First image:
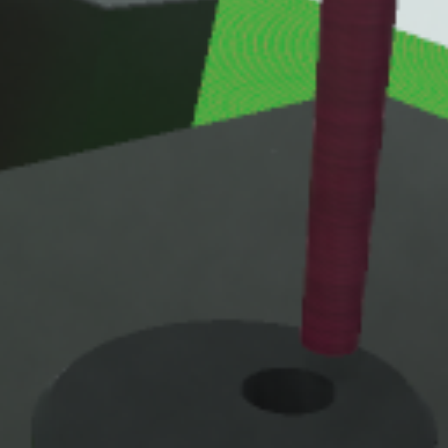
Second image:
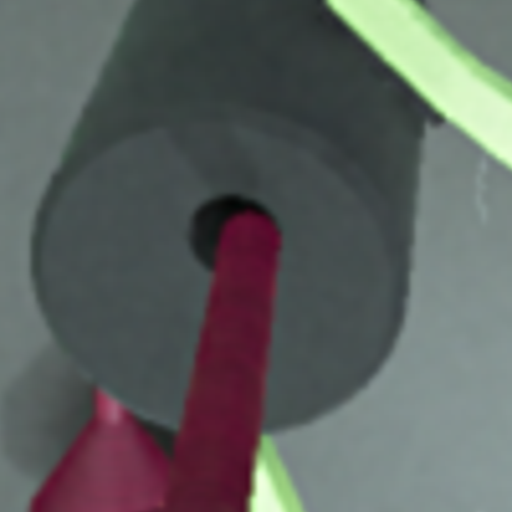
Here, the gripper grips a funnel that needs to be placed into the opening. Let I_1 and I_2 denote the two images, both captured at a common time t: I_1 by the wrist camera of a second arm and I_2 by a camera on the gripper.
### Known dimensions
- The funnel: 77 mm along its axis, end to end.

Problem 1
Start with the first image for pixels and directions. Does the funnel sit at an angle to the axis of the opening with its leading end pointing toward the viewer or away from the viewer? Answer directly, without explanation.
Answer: Away

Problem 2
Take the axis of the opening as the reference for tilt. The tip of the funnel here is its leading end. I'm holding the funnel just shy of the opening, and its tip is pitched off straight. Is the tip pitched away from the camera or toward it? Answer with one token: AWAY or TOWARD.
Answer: AWAY
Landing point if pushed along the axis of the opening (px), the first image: (326, 389)
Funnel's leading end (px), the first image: (329, 341)
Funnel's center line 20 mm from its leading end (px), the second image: (232, 354)
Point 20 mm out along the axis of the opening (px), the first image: (297, 204)
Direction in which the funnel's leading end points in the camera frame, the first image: [-0.05, 0.94, 0.34]
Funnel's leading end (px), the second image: (251, 239)

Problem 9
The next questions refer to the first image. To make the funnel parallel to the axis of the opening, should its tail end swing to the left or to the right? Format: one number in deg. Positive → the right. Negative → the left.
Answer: -1
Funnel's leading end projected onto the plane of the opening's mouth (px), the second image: (257, 212)

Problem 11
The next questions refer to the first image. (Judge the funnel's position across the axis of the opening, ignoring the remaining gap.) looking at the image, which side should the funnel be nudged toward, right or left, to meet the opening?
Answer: left

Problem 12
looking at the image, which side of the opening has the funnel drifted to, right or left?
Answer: right

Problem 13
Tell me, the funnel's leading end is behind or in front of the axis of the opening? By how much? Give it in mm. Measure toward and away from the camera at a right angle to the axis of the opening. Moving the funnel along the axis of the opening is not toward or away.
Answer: 1 mm behind
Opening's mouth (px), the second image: (234, 237)
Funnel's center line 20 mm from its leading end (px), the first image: (345, 154)
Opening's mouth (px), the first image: (289, 390)
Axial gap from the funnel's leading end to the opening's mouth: 5 mm
